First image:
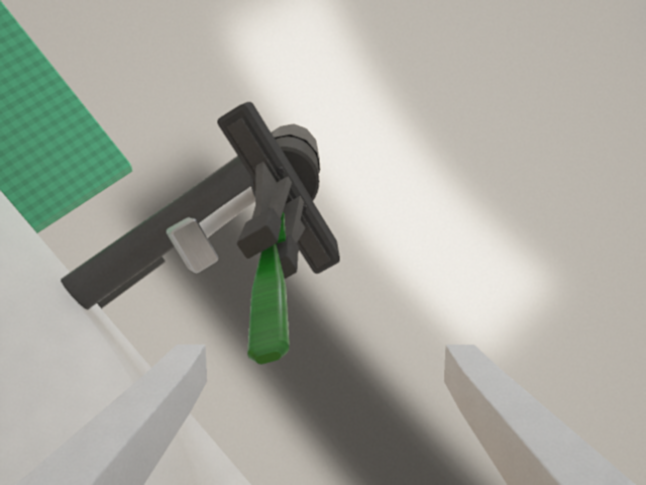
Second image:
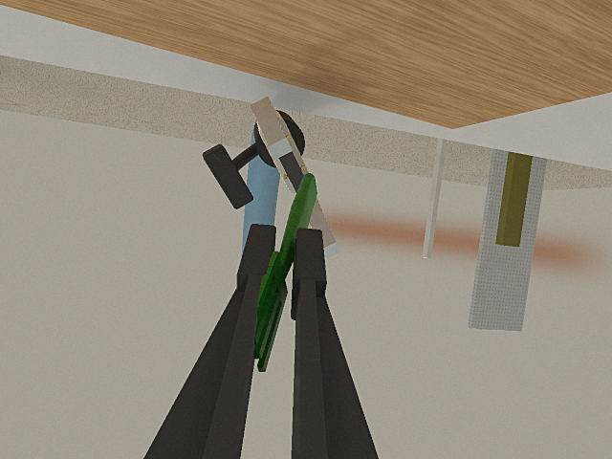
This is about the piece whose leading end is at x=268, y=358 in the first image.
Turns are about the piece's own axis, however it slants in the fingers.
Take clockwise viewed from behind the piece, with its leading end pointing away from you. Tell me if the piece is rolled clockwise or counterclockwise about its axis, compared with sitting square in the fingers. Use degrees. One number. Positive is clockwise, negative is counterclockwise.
-15.4

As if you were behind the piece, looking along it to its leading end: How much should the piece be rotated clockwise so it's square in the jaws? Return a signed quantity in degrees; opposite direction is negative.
15.4
